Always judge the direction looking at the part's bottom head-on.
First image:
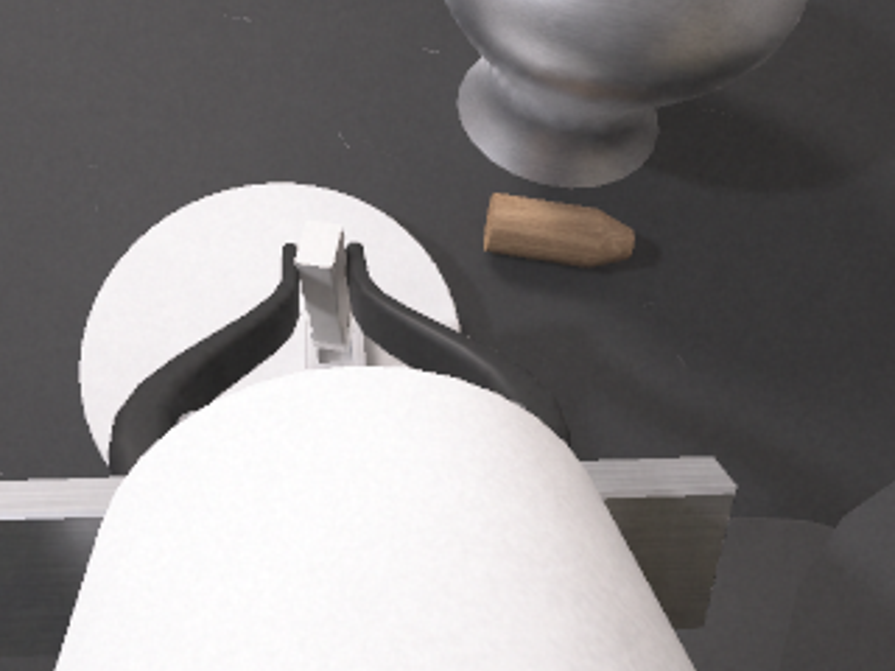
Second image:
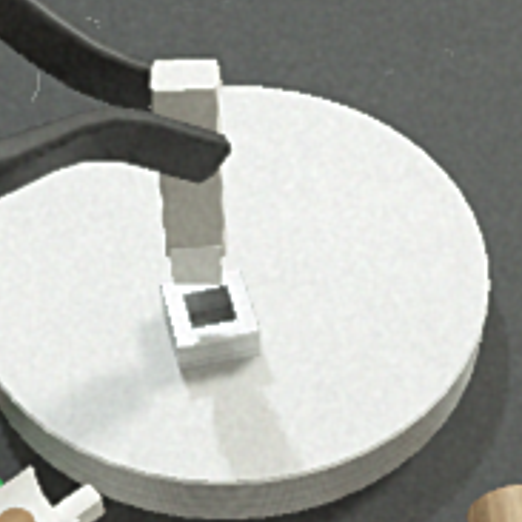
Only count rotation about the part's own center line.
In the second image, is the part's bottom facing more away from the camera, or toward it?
away

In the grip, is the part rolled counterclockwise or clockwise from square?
counterclockwise

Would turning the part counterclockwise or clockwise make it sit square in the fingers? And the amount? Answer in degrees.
clockwise, 15 degrees
